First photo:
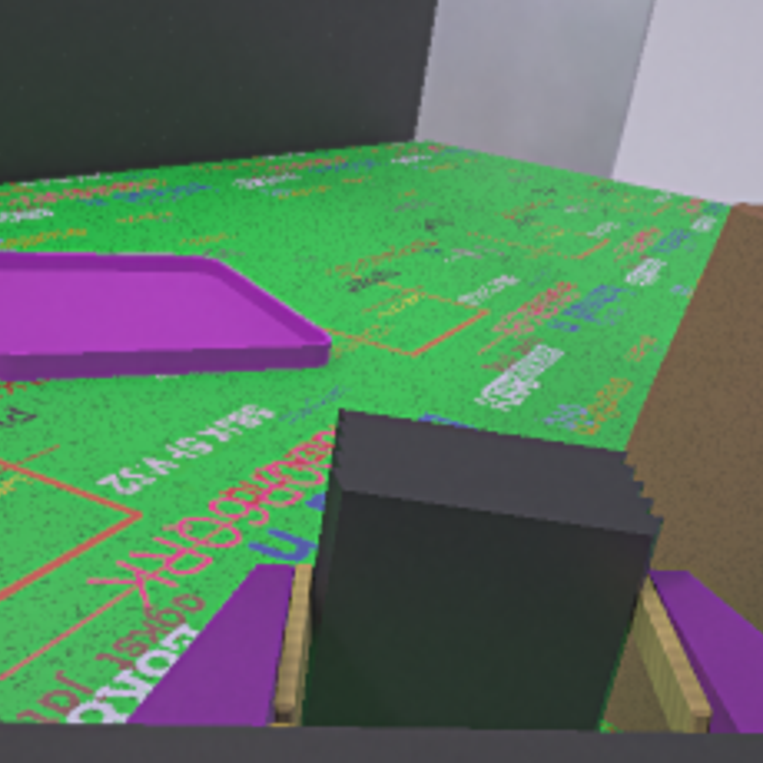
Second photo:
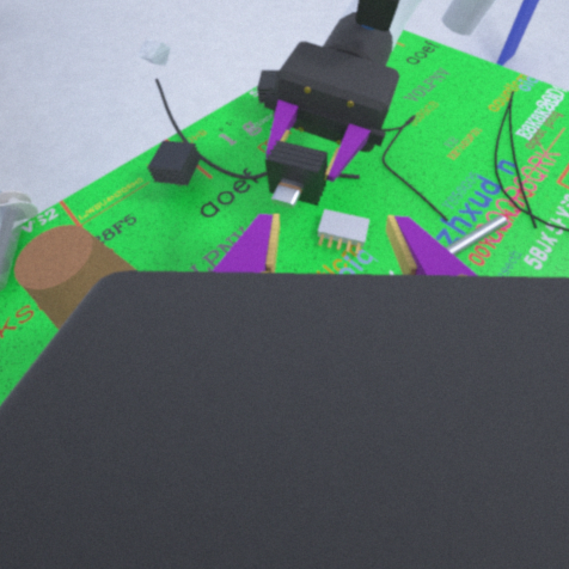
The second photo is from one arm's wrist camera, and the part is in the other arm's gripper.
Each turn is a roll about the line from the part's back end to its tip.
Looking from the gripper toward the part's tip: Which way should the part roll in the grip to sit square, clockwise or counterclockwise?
Counterclockwise
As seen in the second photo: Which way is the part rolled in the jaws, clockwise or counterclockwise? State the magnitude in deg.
8° counterclockwise
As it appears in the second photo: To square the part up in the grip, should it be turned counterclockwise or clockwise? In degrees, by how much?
8° clockwise
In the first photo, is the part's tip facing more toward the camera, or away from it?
Away
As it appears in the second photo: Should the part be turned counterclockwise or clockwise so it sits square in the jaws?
Clockwise
